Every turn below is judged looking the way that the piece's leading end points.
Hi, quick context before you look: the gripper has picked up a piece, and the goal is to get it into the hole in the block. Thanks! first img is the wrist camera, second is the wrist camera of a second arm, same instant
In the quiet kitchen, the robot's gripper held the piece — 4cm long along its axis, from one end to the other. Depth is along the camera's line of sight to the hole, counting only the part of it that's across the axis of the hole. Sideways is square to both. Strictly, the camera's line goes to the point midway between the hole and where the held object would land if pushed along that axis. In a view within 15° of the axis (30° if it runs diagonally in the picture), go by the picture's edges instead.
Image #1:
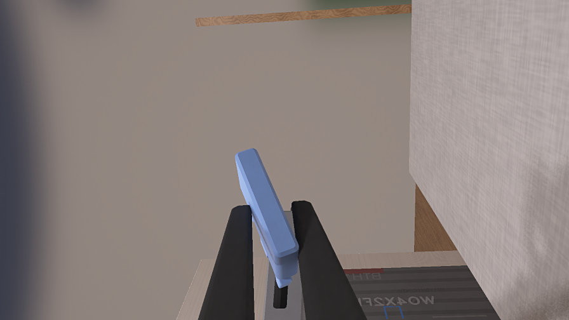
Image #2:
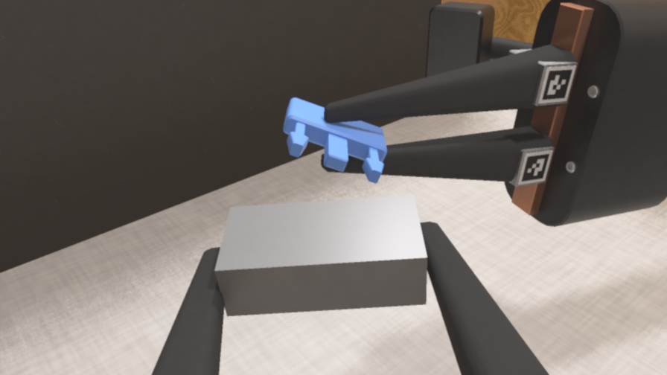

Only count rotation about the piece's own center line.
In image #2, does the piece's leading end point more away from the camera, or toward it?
toward
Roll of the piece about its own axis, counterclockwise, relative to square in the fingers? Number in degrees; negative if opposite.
17
